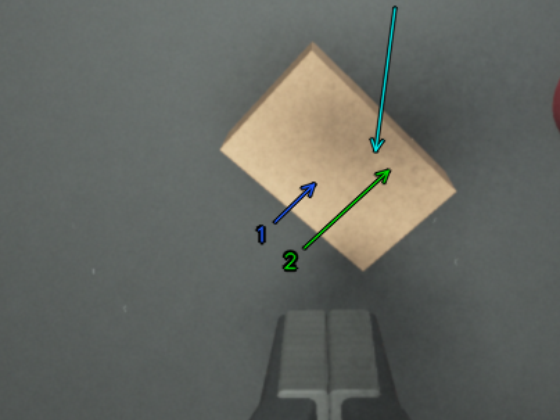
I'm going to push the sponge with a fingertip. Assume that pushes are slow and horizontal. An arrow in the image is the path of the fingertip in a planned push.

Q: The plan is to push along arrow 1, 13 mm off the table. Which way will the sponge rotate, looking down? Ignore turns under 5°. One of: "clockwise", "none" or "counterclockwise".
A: none
